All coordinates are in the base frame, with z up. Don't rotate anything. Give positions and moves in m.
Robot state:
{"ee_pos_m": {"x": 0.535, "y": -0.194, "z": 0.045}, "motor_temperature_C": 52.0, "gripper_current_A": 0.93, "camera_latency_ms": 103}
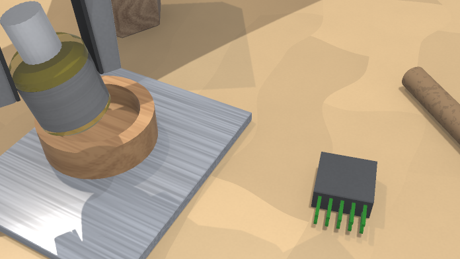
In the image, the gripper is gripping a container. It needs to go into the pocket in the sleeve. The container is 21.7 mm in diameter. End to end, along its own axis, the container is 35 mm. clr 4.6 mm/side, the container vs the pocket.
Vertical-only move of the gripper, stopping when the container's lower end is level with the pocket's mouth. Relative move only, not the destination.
{"x": 0.000, "y": 0.000, "z": -0.015}
